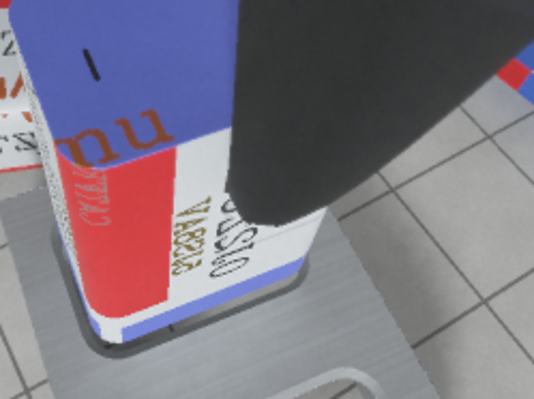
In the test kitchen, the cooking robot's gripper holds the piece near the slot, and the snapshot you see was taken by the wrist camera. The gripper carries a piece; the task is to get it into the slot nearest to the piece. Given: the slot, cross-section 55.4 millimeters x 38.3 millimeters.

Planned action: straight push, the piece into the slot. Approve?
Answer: Yes. It's lined up and straight, so guide it straight in.
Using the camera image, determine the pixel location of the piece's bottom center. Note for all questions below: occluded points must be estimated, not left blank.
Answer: (180, 238)
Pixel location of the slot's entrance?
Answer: (179, 246)
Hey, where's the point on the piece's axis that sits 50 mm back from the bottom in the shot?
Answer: (189, 129)
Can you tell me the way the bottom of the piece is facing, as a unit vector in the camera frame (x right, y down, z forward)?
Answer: [-0.03, 0.57, 0.82]
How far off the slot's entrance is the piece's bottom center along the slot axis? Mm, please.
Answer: 4.6 mm
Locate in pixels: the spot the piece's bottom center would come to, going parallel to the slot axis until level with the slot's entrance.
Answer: (180, 246)
